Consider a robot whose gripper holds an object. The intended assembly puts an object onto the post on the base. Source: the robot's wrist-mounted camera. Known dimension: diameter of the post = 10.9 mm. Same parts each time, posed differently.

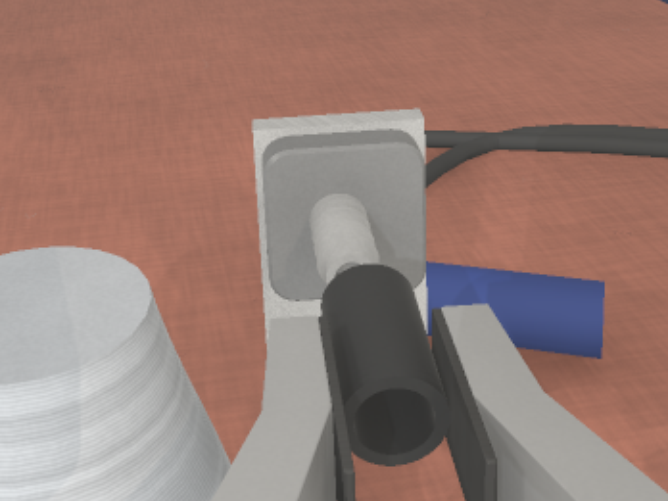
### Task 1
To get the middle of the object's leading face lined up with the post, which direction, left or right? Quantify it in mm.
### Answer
1.6 mm left
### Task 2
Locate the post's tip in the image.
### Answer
x=351, y=276
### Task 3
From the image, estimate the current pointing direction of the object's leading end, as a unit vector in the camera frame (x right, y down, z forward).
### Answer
[-0.03, -0.35, 0.94]

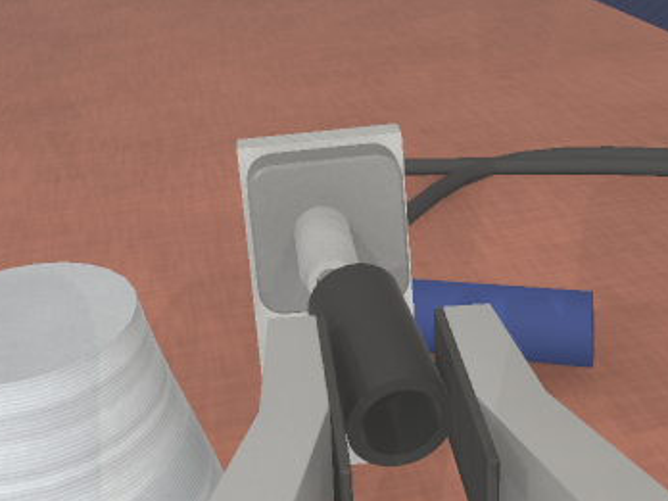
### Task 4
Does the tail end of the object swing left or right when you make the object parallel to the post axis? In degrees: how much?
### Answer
5.3° left
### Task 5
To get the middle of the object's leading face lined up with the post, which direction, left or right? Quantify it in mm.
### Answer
2.9 mm left
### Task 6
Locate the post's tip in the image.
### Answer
x=332, y=282
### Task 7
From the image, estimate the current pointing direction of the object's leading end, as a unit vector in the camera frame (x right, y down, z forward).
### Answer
[-0.15, -0.37, 0.92]

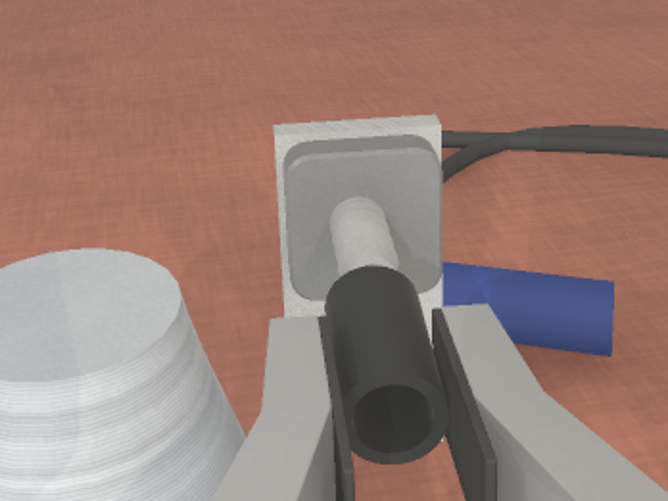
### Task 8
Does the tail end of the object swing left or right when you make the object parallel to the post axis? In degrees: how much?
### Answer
1.8° right
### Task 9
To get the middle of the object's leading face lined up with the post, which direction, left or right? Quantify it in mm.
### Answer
1.1 mm right
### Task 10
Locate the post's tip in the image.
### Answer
x=371, y=278
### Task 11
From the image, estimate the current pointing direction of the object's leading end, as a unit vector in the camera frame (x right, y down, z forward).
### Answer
[0.00, -0.32, 0.95]

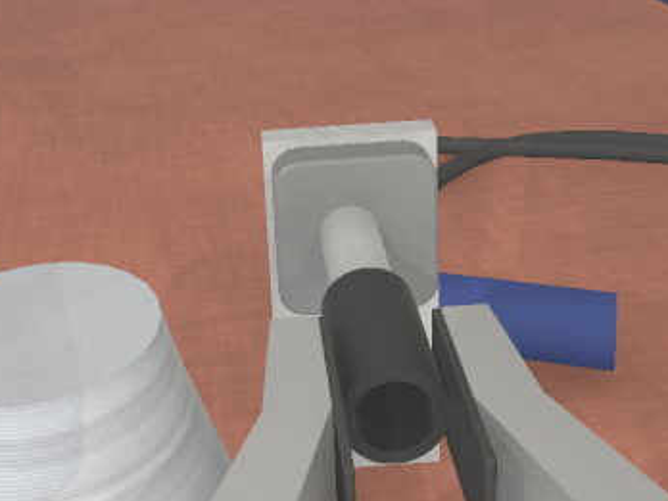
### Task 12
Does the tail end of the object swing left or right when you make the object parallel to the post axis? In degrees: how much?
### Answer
0.0°
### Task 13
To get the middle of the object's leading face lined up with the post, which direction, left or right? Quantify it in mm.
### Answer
0.0 mm
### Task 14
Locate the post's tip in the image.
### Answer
x=363, y=292
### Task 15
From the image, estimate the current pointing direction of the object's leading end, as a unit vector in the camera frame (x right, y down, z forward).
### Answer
[-0.03, -0.28, 0.96]

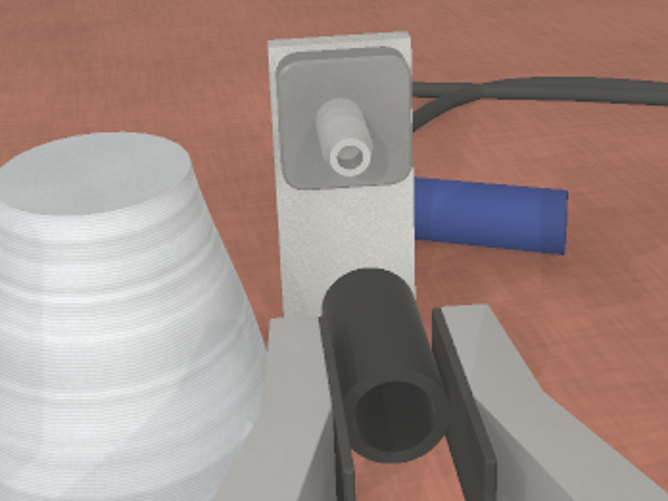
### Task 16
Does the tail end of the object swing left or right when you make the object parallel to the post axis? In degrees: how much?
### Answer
0.1° right
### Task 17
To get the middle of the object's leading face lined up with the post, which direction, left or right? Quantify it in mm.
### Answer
3.9 mm right
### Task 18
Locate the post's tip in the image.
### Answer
x=350, y=157
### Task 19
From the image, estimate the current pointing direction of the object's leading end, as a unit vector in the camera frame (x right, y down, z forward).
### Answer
[-0.03, -0.28, 0.96]

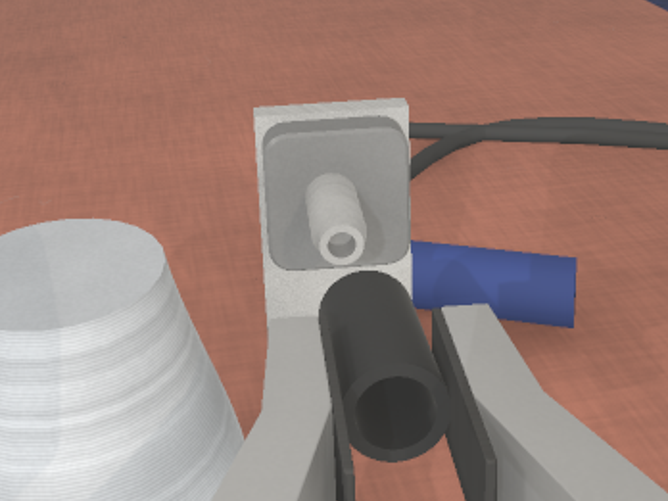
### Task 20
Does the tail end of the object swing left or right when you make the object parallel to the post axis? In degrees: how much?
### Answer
1.7° left
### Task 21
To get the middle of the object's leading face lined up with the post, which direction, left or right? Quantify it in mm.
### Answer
1.4 mm left
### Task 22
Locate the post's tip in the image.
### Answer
x=341, y=245
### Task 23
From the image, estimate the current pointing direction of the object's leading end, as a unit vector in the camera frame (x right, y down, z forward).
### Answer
[-0.05, -0.24, 0.97]

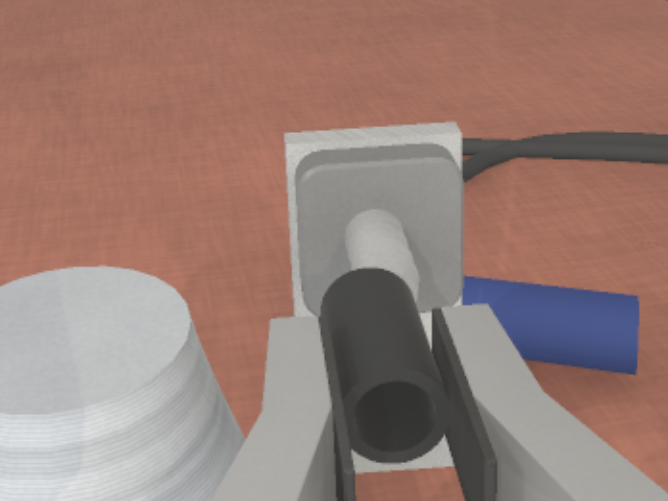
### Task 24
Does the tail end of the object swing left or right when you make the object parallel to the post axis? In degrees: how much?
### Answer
0.2° left
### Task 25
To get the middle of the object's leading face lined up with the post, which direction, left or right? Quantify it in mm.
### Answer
4.3 mm right
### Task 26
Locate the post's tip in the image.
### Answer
x=391, y=296
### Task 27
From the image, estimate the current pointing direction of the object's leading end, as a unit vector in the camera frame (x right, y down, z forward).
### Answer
[-0.03, -0.28, 0.96]
